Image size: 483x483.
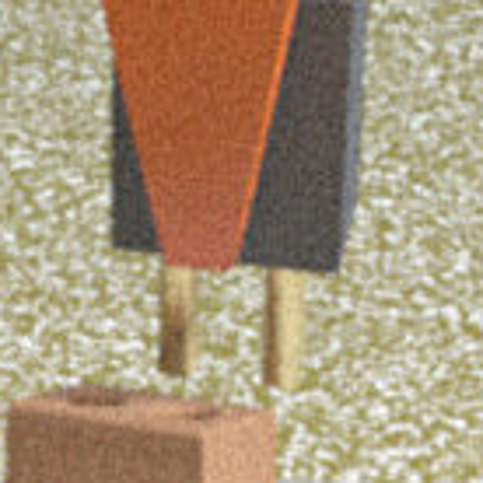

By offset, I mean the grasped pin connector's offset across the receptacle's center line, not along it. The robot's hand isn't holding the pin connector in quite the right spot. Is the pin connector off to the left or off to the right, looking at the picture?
It's off to the right.
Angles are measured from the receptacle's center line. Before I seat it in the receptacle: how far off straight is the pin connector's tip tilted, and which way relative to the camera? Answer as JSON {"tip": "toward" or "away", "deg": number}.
{"tip": "away", "deg": 28}
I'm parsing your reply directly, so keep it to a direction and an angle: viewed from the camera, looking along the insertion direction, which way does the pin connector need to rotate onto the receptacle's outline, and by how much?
clockwise 24°
